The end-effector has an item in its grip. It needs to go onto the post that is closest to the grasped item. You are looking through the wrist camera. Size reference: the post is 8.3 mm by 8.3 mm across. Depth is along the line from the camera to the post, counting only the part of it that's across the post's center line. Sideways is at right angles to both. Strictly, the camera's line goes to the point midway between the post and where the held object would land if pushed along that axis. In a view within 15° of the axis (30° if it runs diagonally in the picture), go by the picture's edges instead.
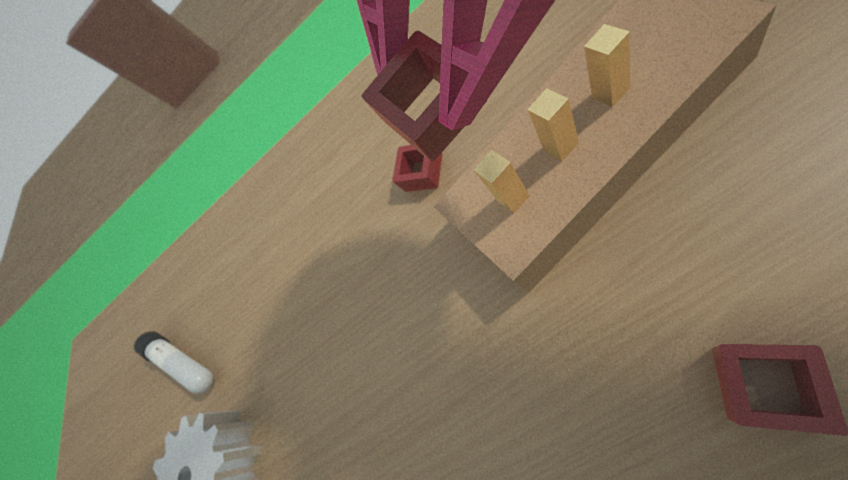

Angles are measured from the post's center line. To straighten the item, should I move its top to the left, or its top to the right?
Top to the left
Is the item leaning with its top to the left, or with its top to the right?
Top to the right
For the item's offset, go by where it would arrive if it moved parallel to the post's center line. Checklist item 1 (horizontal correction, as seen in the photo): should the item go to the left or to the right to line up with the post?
Right
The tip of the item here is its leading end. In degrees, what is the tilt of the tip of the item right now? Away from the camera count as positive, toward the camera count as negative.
+11°
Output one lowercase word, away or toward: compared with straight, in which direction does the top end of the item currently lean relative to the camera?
toward
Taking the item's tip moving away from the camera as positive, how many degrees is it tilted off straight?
11°
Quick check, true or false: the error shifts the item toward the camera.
False
